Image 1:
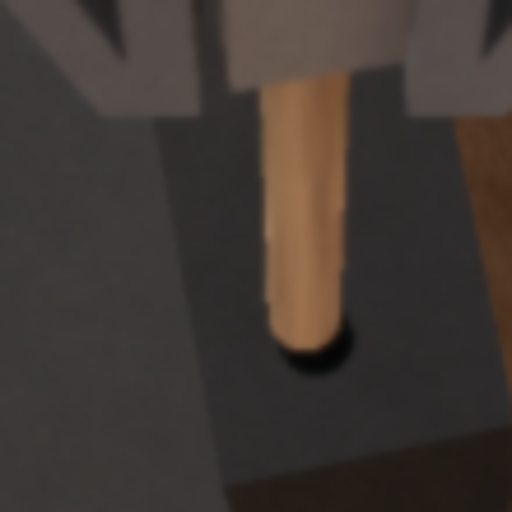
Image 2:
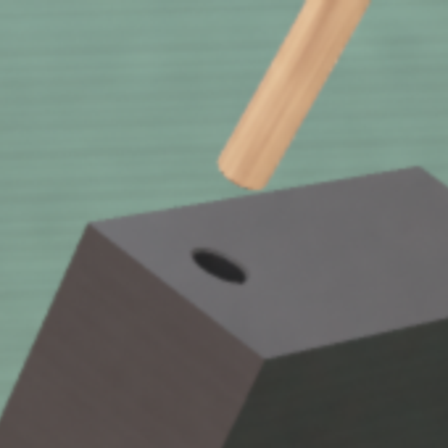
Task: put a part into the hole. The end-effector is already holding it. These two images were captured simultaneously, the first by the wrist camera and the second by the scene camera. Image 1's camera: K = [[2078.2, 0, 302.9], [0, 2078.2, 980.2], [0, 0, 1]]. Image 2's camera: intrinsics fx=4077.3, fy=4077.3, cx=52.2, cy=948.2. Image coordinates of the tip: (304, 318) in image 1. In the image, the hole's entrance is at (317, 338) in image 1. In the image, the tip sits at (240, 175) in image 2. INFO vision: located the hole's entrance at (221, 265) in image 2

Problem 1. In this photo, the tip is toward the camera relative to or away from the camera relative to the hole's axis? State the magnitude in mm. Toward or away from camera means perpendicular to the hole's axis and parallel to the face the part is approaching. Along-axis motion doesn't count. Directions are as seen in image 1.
toward, 3 mm

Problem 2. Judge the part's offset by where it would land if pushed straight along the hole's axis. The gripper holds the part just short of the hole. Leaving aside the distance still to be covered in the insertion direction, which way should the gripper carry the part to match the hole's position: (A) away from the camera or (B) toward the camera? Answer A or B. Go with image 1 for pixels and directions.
A

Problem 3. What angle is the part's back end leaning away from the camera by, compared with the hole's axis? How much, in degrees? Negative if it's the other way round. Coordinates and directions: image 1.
-1

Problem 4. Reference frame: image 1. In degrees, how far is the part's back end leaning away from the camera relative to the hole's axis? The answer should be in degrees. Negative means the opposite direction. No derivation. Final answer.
-1

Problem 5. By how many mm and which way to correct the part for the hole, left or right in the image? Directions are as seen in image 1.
1 mm right

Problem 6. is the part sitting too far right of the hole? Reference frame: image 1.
no

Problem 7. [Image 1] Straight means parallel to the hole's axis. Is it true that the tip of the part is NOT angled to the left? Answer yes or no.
no

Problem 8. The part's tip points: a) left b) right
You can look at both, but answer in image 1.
a
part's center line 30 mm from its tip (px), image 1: (304, 72)
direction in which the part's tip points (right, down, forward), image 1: [0.00, 0.12, 0.99]
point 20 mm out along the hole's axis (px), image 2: (313, 70)
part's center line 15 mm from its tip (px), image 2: (320, 34)
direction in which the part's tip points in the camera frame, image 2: [-0.43, 0.69, 0.58]
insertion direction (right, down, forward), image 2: [-0.38, 0.76, 0.53]
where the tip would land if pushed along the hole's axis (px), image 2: (198, 265)
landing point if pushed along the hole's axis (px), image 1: (316, 375)

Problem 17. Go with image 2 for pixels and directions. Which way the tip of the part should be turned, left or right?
It should be turned to the right.

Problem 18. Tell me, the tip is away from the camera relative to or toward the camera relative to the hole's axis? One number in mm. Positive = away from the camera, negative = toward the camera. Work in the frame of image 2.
-2
